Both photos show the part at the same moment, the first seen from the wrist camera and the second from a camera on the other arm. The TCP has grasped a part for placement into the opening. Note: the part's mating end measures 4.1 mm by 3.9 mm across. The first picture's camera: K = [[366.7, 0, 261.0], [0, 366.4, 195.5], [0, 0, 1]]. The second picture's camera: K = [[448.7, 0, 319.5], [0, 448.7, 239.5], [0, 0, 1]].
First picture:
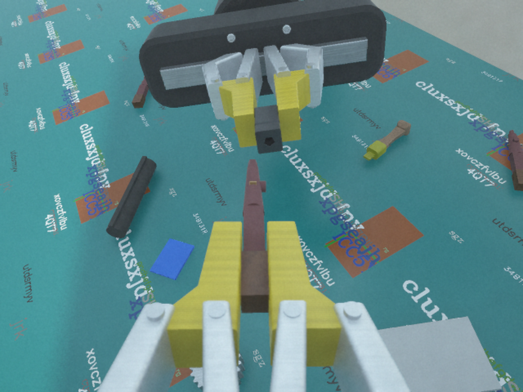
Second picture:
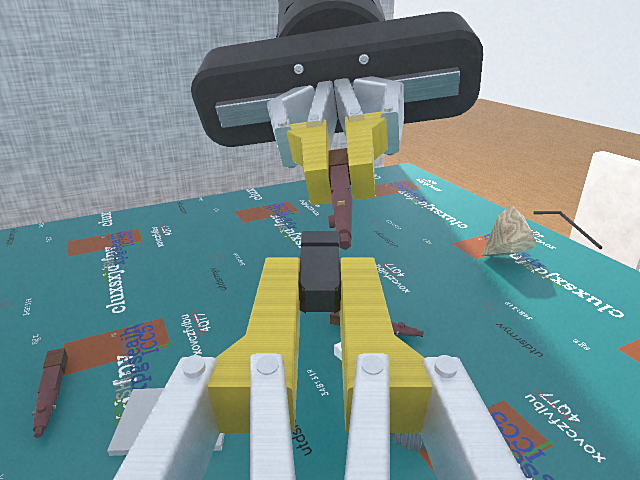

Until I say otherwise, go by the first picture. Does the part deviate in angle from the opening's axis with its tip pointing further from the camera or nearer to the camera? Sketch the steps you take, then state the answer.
If it were straight, the part would be seen about 35° from end-on
It's seen about 39° from end-on
Its back end leans 39 - 35 = 4° further from the camera, so its tip points nearer to the camera
=> nearer

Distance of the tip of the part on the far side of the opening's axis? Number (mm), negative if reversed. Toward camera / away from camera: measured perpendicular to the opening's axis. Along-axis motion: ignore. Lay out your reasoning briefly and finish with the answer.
The first picture: tip at [252, 162], opening at [269, 141]
The second picture: tip at [345, 245], opening at [319, 246]
Let g be the gap along the axis, d the offset away from the first picture's camera, and s the offset to the right in the first picture
s ≈ -7.7 mm
In the first picture it looks 8.2 mm out along the axis: 0.54 g + 0.84 d + 0.04 s = 8.2
In the second picture it looks 0.3 mm out along the axis: 0.61 g - 0.79 d - 0.08 s = 0.3
Solving: g = 6.9 mm, d = 5.7 mm
=> +5.7

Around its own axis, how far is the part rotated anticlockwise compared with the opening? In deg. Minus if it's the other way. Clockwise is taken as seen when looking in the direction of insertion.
-9
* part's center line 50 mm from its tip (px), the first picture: [254, 255]
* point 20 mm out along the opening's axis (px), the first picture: [271, 168]
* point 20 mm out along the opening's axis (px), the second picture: [319, 210]
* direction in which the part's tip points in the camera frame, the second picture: [-0.01, 0.56, -0.83]
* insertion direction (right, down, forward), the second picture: [0.00, 0.60, -0.80]
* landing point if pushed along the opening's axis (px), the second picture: [345, 258]
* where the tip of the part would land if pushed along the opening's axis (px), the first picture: [252, 153]

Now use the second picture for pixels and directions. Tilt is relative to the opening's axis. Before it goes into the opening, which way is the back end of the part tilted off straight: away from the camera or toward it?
The back end is tilted 3° away from the camera.

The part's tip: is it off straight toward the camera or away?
Toward, by 3°.

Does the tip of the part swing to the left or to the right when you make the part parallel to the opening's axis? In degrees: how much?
0 deg
